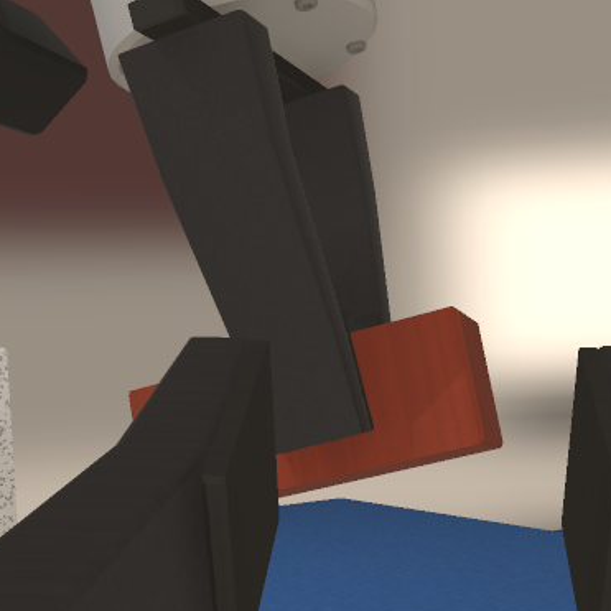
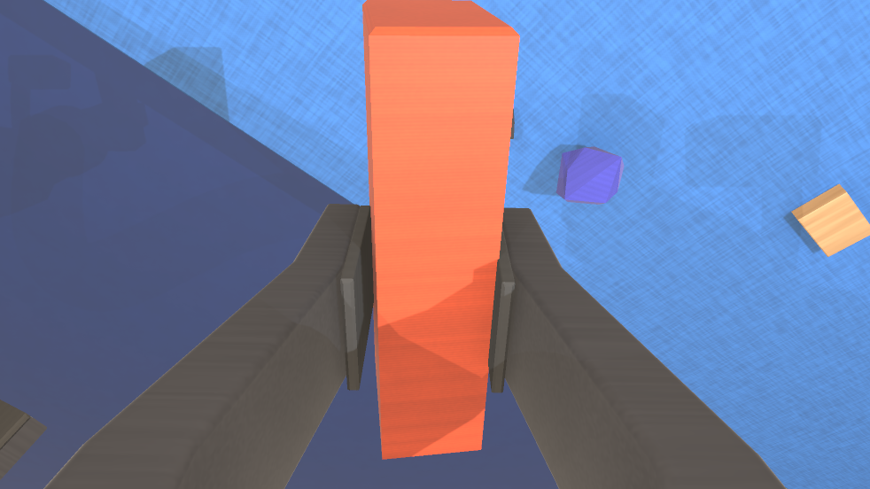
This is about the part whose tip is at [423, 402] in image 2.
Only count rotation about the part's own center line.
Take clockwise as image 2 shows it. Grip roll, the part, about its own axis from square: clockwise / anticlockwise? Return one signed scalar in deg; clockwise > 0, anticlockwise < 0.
-8
